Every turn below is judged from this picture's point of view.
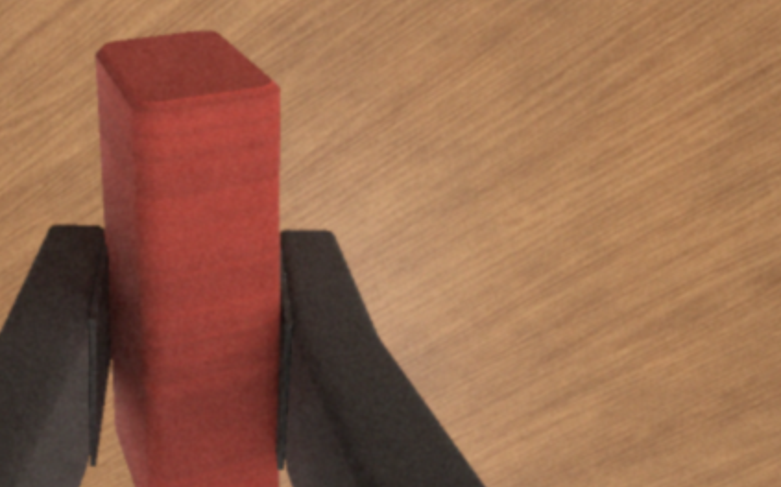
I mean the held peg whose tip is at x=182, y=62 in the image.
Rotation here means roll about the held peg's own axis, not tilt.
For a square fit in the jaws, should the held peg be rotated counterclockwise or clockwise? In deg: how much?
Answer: Clockwise, 18°

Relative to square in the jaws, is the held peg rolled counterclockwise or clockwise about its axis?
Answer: Counterclockwise

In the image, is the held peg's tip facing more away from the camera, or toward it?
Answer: Toward
